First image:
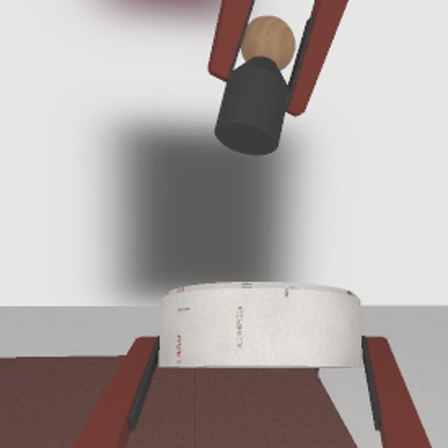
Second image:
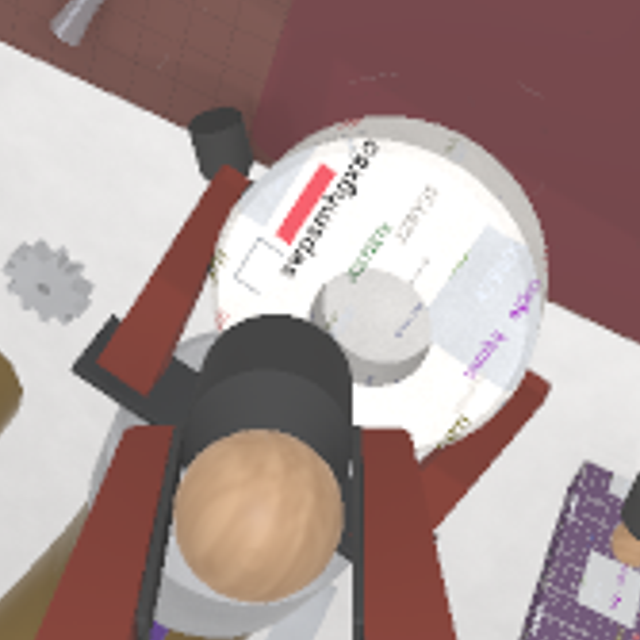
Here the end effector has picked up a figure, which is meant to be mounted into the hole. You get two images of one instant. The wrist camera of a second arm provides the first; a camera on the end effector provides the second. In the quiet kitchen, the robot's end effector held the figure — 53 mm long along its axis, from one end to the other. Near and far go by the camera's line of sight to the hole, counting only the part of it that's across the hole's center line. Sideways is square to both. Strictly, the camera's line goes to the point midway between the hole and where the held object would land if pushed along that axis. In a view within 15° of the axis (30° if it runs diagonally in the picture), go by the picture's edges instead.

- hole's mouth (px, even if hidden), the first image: [269, 294]
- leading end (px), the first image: [246, 139]
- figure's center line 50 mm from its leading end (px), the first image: [271, 29]
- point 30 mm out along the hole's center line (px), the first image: [269, 209]
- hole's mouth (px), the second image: [369, 328]
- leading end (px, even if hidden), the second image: [275, 384]
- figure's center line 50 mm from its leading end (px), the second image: [254, 544]
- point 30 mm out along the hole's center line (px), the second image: [337, 385]
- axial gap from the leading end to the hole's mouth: 59 mm
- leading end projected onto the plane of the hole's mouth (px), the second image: [352, 271]
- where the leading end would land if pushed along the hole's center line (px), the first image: [243, 297]

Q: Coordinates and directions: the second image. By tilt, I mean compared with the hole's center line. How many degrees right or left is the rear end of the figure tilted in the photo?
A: 10° right.

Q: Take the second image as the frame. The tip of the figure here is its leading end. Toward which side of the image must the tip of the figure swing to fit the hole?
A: Right

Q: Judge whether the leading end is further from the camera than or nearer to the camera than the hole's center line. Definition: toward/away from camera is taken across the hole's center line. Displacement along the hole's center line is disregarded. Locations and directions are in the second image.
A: nearer
